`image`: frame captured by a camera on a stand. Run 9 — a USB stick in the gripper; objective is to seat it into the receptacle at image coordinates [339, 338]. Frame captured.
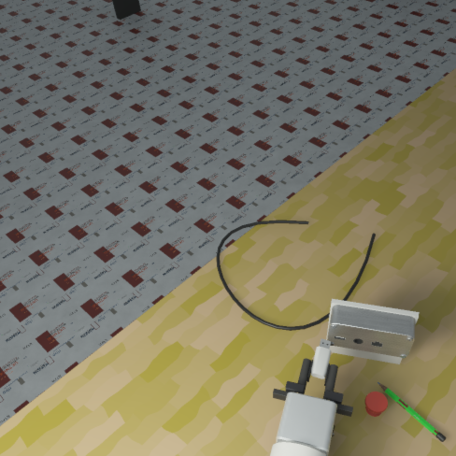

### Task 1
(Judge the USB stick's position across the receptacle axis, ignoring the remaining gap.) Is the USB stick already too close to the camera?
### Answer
No
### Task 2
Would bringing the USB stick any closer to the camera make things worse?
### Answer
No
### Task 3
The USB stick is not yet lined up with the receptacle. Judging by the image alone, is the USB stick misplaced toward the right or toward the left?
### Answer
Toward the left
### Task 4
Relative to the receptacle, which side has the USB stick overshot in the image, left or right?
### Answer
Left
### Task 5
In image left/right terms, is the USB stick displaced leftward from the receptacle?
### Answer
Yes
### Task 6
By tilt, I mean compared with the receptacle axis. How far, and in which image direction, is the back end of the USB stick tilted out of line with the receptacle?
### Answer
3° to the left
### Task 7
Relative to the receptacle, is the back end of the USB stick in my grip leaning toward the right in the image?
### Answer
No
